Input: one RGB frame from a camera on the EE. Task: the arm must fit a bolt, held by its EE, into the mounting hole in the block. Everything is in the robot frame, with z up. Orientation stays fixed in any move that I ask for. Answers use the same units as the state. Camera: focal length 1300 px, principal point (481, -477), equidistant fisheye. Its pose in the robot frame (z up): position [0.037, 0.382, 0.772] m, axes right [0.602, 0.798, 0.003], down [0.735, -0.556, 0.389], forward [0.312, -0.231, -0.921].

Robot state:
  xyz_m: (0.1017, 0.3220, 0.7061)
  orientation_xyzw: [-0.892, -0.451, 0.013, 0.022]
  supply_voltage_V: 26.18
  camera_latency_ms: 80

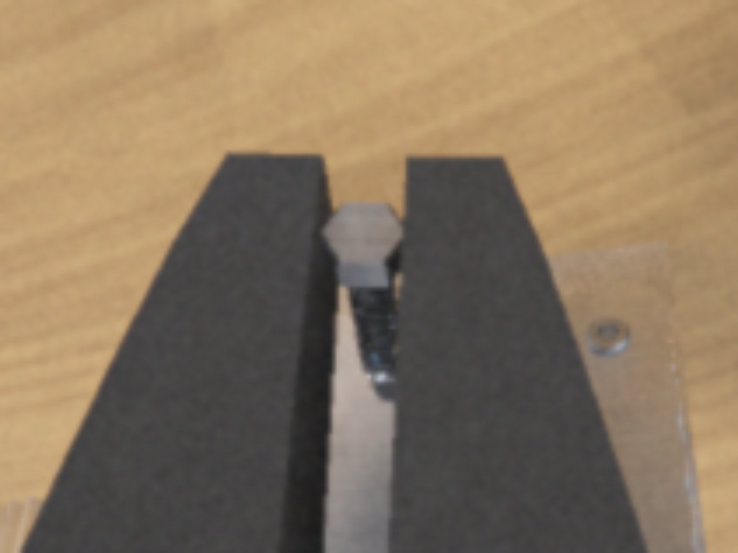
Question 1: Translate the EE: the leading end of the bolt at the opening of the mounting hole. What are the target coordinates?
(0.1062, 0.3195, 0.7050)
